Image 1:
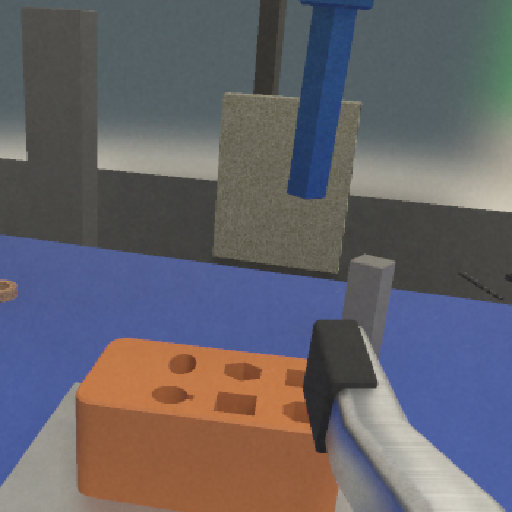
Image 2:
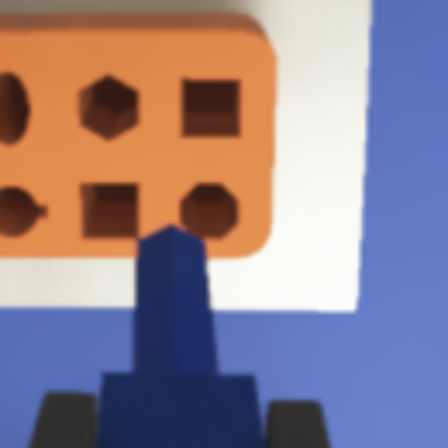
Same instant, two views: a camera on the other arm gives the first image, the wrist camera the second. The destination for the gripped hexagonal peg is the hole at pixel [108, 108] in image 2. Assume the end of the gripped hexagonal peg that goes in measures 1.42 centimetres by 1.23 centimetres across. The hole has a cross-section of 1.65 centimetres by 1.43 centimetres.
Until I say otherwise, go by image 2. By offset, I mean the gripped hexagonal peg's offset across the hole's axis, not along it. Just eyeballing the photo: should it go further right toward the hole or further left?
It should go further left.

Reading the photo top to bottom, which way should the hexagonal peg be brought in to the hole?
Toward the top

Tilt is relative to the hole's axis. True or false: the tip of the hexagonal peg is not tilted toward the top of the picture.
False

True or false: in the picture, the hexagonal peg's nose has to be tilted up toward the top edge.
False

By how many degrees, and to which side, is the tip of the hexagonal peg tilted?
2° to the left
